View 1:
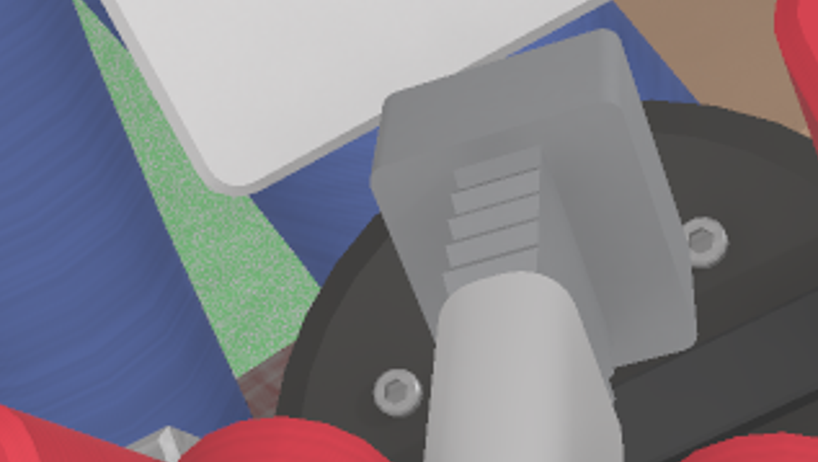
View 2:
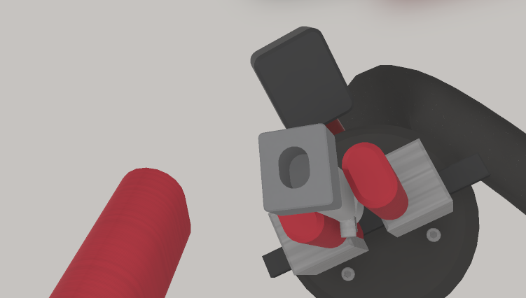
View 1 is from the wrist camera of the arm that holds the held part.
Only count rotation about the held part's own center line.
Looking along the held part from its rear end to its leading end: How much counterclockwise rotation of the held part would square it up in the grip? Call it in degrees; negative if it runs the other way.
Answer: -19
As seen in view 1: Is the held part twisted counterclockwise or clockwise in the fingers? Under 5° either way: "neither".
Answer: counterclockwise
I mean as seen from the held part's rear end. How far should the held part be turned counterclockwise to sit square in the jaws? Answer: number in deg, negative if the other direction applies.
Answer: -19
